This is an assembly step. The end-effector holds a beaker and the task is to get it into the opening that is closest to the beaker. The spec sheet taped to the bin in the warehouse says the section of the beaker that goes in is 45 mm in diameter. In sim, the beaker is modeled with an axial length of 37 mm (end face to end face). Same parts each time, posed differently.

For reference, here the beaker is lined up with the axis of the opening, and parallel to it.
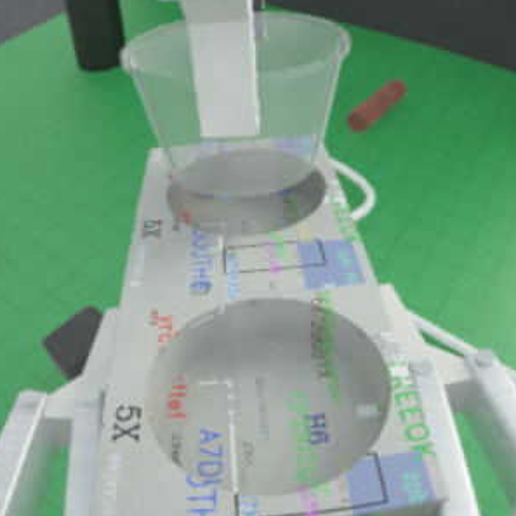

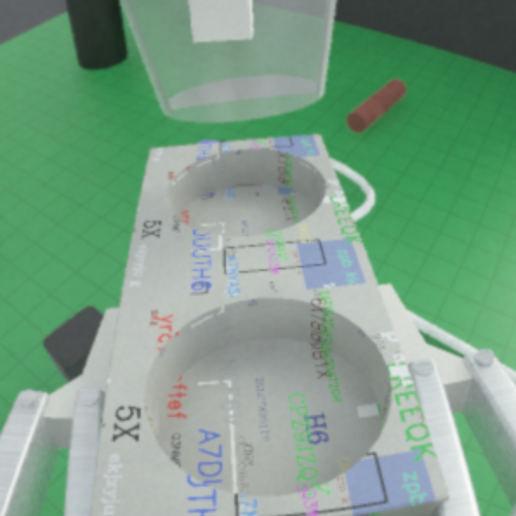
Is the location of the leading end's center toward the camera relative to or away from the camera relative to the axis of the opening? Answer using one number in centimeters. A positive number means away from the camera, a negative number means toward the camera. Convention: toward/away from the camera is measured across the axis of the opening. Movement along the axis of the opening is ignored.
-0.28
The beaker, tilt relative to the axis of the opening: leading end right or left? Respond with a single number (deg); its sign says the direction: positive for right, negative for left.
3
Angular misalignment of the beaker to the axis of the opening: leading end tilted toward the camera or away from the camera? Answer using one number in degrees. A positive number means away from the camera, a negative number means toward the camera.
-8
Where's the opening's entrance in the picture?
(245, 187)
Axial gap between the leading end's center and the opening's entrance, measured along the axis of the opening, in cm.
3.13 cm

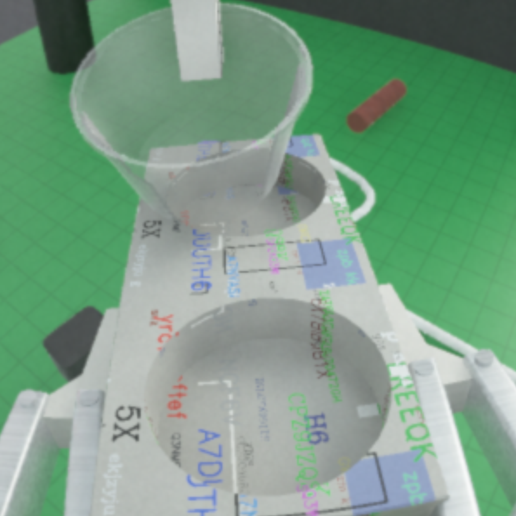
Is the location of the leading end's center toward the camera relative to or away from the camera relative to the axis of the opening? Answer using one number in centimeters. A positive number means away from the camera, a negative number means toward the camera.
0.12
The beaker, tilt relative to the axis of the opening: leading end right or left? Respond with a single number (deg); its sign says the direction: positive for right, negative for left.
2
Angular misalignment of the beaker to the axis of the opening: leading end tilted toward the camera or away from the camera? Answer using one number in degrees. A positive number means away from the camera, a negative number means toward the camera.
22
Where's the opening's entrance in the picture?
(245, 187)
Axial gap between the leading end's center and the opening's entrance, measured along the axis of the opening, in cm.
0.97 cm

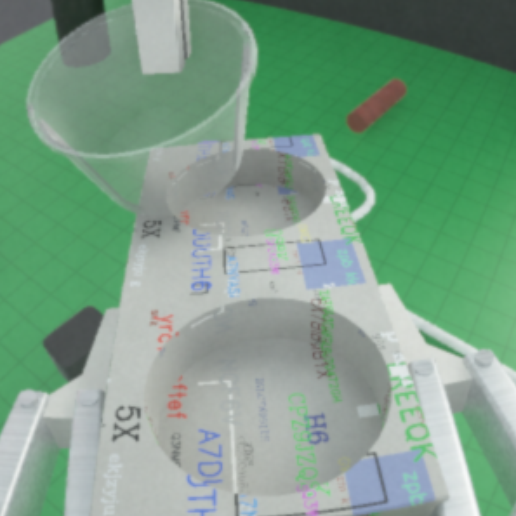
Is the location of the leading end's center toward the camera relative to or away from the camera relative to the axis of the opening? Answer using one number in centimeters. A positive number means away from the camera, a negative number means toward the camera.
0.47
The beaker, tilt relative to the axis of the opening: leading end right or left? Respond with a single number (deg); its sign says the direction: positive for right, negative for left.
7
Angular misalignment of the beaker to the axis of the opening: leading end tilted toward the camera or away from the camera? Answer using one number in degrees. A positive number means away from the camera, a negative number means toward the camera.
21
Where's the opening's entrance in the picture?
(245, 187)
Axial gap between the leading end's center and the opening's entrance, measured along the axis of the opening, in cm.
1.19 cm
